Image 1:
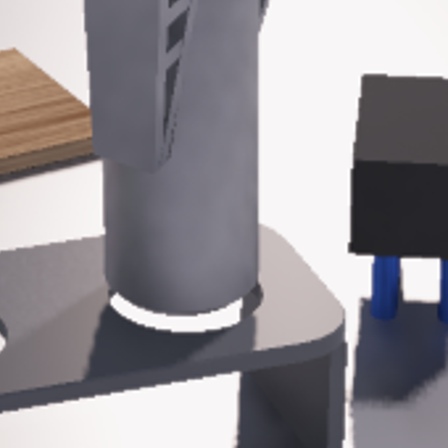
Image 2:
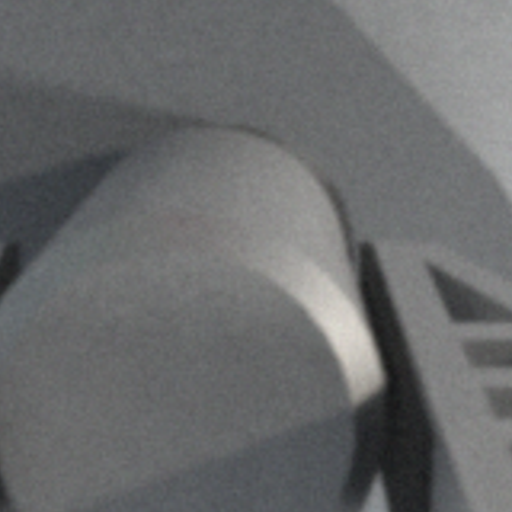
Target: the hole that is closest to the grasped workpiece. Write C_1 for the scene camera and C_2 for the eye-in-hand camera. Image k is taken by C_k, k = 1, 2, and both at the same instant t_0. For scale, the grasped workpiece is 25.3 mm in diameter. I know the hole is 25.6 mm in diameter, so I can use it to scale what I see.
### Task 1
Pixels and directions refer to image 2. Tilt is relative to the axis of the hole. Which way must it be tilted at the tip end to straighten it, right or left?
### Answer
left
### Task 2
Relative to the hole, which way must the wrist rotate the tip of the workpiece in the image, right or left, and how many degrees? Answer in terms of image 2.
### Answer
Left, 2 degrees
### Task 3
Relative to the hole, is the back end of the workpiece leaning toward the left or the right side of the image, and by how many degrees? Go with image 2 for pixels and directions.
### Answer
Toward the left side, 2 degrees
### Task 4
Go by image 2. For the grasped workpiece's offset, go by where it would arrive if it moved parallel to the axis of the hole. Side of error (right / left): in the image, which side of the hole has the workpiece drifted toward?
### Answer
Left
